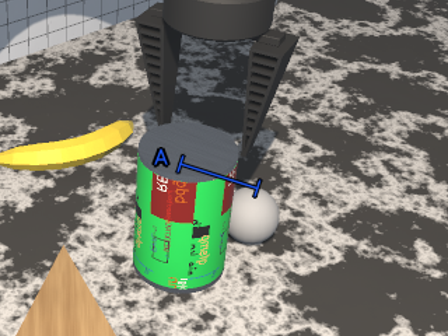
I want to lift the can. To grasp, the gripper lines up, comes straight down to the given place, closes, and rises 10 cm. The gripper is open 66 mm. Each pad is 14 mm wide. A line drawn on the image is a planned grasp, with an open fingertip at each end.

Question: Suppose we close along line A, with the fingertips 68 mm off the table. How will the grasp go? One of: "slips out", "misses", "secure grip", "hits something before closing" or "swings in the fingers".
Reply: hits something before closing
